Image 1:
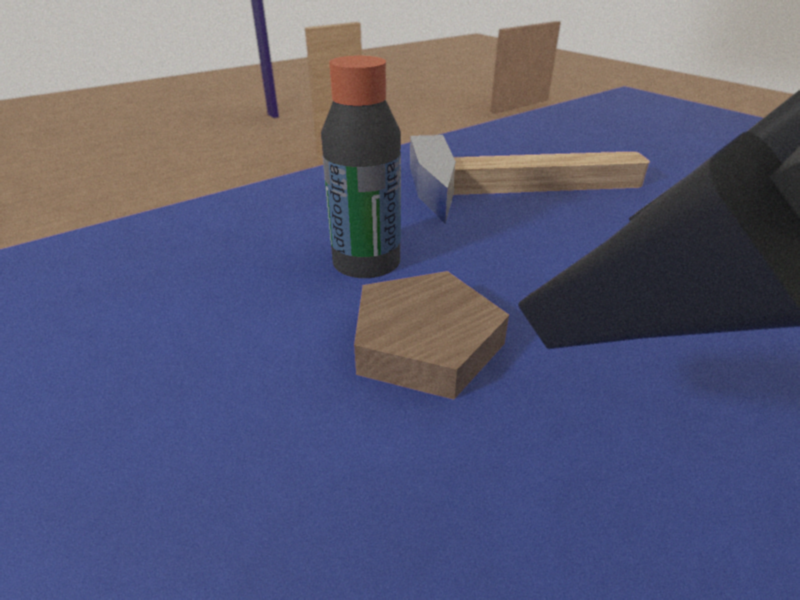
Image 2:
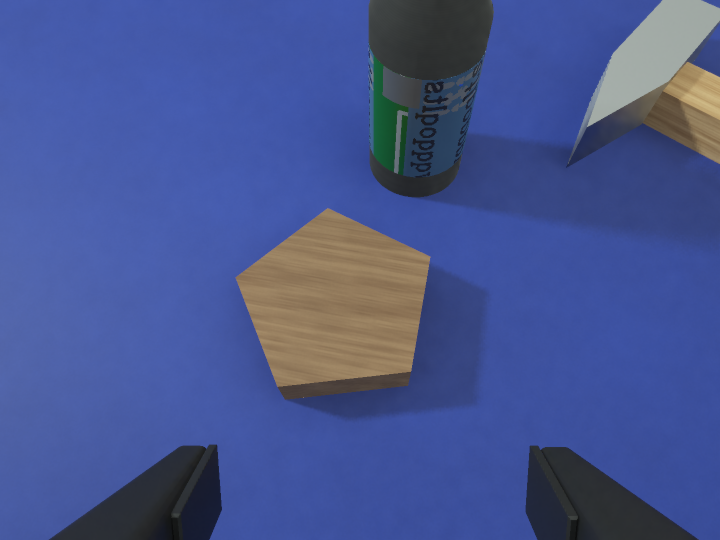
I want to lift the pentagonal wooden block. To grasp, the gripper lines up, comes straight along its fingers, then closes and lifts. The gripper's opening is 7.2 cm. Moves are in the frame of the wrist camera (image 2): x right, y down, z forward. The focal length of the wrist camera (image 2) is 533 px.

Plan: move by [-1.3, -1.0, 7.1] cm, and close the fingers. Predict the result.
It's held firmly, and lifts cleanly.

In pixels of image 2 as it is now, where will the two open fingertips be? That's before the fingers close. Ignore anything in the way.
[234, 374] and [430, 374]

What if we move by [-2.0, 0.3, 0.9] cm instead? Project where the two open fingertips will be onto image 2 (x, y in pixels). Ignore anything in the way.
[151, 476] and [437, 477]

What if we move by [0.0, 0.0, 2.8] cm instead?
[245, 439] and [496, 439]

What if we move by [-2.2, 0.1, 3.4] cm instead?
[176, 436] and [417, 437]

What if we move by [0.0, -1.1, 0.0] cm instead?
[220, 431] and [526, 432]

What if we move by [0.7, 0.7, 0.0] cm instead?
[248, 508] and [555, 510]

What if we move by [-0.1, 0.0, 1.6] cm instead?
[231, 453] and [502, 454]
